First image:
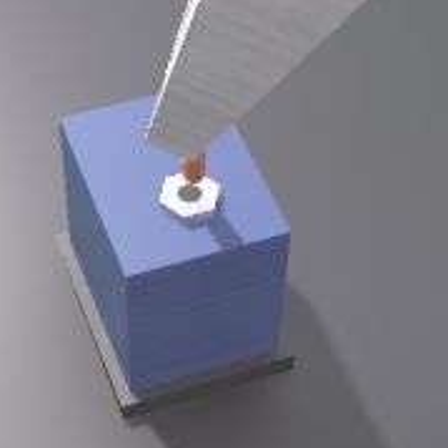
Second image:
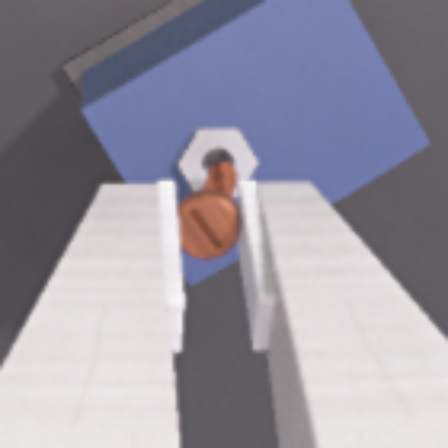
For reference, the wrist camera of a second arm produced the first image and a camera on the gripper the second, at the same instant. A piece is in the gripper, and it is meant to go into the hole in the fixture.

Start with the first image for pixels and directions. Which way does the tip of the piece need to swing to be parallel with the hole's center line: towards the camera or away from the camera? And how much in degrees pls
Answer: Unclear from this view: somewhere between 24 degrees towards and 8 degrees away. A closer look or another angle would help.

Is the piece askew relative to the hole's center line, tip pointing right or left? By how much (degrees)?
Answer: Unclear from this view: probably between 23 degrees left and 8 degrees right. A closer look or another angle would help.

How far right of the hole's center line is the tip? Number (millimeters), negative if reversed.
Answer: 0.6
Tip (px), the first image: (193, 174)
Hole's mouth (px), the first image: (189, 193)
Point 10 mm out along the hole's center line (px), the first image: (190, 152)
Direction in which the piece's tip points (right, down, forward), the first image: [0.03, 0.45, 0.89]
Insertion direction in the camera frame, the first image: [-0.02, 0.60, 0.80]
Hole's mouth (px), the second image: (218, 163)
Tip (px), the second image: (223, 176)
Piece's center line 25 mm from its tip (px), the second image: (206, 226)
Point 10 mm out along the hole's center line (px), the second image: (226, 181)
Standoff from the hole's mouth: 4.6 mm
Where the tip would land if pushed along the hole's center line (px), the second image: (219, 168)
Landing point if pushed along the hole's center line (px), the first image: (193, 193)
